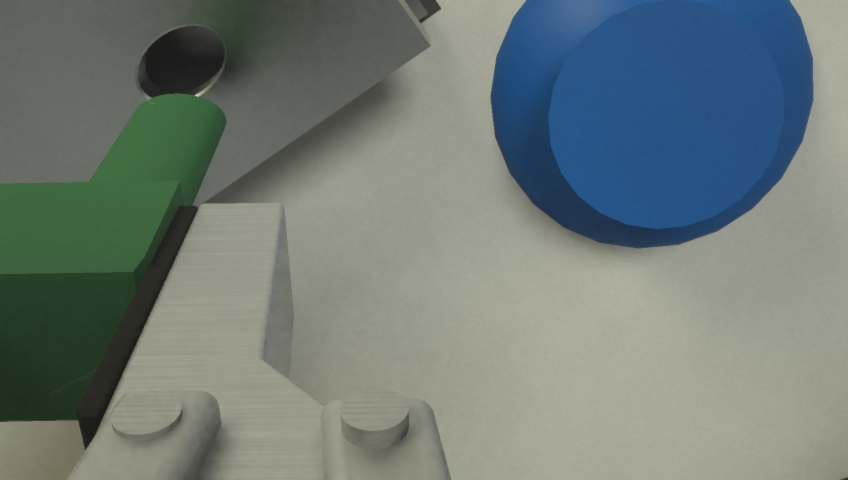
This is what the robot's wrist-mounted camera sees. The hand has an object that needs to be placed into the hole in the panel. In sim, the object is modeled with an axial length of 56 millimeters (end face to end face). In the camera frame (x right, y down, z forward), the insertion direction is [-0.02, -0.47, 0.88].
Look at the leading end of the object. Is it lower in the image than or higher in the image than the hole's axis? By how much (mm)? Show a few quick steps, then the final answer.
Tip at [179, 120], hole at [180, 65]
Gap along the axis ≈ 12.2 mm
Pushed straight in, it lands at [196, 93]
Its miss has a component of 28.0 px down in the image
Scale that way ≈ 6.1 px/mm
Offset = 28.0 / 6.1 = 4.6 mm
So: lower, 4.6 mm
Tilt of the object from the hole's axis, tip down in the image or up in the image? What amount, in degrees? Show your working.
Tip at [179, 120]
50 mm back along its center line: [76, 313]
If it were straight, that would be at [71, 298]
The difference has a component of 15.2 px down in the image
At about 8.57 px/mm, that's 15.2 / 8.57 = 1.8 mm
Its tail end leans asin(1.8 / 50) = 2° that way, so its tip points up in the image
So: up, 2 deg
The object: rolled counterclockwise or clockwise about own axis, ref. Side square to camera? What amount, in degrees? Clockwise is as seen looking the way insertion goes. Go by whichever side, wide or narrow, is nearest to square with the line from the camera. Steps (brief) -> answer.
Across its tip, its midline runs from [133, 121] to [225, 119]
Square to the camera, that would run from [137, 97] to [221, 142]
So it's rolled about 33° counterclockwise
So: counterclockwise, 33 deg
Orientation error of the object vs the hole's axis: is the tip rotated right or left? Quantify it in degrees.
0 deg
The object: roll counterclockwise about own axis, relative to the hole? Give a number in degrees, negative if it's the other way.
-34
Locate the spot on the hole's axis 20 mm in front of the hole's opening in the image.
[149, 109]
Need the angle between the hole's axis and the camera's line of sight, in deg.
22 deg
